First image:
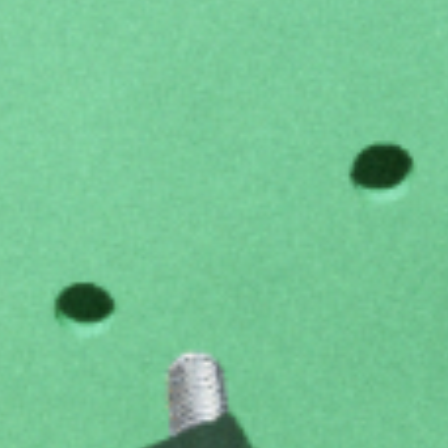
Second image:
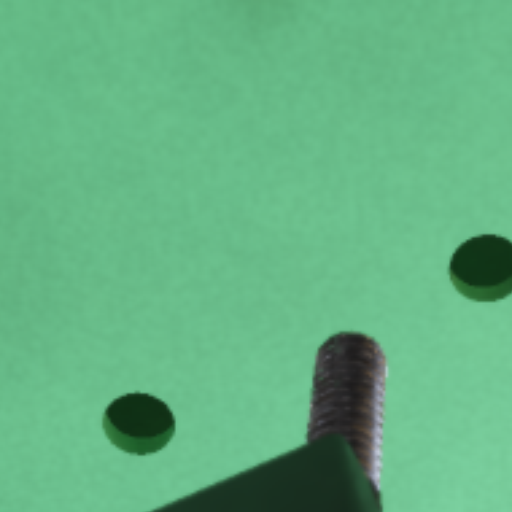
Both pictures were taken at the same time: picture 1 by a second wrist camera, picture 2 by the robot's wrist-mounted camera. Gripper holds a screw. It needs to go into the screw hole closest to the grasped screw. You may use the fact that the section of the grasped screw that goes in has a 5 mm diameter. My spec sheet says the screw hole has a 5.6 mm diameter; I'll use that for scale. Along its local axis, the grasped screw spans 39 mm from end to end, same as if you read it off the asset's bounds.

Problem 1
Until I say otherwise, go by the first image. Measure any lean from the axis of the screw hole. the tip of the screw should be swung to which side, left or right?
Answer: right
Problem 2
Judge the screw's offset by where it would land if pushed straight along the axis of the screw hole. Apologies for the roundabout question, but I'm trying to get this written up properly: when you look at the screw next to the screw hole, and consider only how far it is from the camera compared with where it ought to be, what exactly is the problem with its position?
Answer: It's too close to the camera
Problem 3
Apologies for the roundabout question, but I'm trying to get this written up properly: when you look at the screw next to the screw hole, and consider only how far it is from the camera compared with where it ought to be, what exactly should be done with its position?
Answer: Move it farther from the camera
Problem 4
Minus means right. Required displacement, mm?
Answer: 10.0 mm
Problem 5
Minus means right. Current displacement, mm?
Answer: -10.0 mm
